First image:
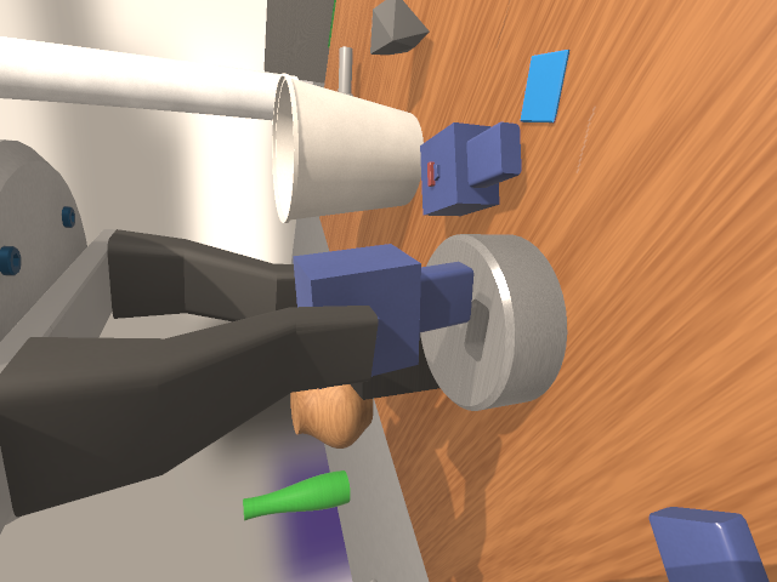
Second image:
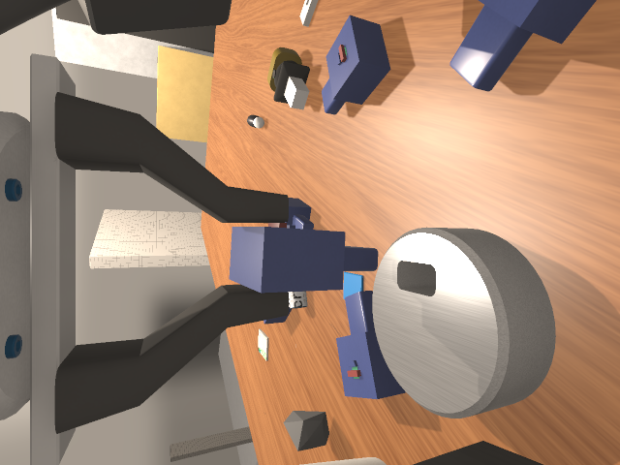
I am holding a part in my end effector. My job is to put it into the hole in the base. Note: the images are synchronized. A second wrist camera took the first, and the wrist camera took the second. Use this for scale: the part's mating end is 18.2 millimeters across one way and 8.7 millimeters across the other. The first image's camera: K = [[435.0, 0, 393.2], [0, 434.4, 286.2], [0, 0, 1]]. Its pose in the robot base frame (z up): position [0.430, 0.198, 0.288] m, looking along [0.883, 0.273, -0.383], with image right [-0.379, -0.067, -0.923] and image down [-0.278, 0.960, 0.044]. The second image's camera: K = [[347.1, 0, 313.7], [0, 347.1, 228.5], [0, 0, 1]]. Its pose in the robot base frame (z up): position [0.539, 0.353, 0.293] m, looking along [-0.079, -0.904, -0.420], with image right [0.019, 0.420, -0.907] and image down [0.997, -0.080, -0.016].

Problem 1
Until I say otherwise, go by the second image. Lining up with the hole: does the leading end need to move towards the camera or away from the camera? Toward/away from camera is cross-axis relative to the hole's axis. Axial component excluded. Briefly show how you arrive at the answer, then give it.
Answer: The second image: leading end at (363, 258), hole at (415, 277)
The first image: leading end at (464, 291), hole at (476, 330)
Let g be the gap along the axis, d the offset away from the second image's camera, and s the offset downward in the second image
s ≈ -8.2 mm
In the second image it looks 19.2 mm out along the axis: 0.76 g + 0.65 d + 0.03 s = 19.2
In the first image it looks 2.1 mm out along the axis: 0.84 g - 0.2 d + 0.5 s = 2.1
Solving: g = 11.3 mm, d = 16.7 mm
=> towards
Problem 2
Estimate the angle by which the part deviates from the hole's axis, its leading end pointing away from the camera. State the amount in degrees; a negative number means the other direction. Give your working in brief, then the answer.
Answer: If it were straight, the part would be seen about 57° from end-on
It's seen about 51° from end-on
Its tail end leans 57 - 51 = 6° towards the camera, so its leading end points away from the camera
=> 6
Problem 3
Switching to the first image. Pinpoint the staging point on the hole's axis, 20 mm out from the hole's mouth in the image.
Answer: (424, 335)
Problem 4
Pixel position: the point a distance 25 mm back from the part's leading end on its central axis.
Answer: (390, 305)
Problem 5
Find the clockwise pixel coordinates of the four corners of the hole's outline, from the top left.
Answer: (472, 296), (490, 309), (480, 365), (463, 349)
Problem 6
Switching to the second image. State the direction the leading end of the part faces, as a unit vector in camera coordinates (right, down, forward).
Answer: [0.86, 0.06, 0.51]
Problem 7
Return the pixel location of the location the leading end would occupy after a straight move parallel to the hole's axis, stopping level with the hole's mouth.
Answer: (386, 257)
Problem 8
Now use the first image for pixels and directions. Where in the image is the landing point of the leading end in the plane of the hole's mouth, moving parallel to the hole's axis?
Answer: (495, 290)
